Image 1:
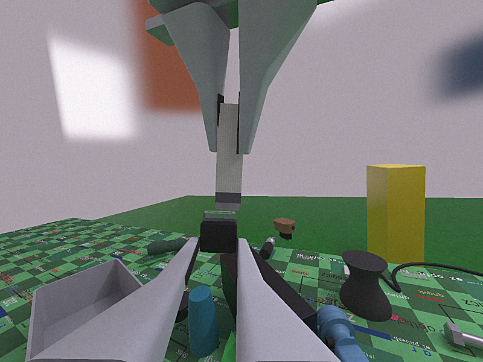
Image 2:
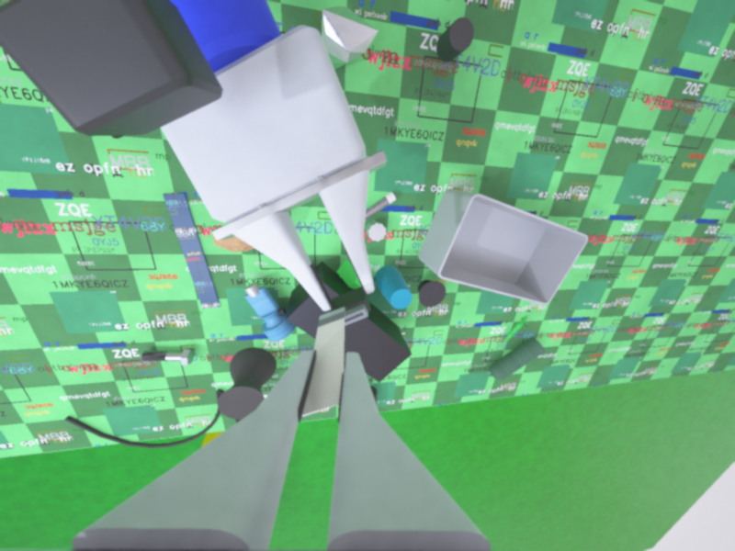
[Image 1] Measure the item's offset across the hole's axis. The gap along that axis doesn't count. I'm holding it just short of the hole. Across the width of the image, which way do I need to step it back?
To the left.
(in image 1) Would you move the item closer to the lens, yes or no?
No
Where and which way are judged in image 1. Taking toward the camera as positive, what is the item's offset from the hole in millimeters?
12 mm
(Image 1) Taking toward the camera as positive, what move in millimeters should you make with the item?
-12 mm
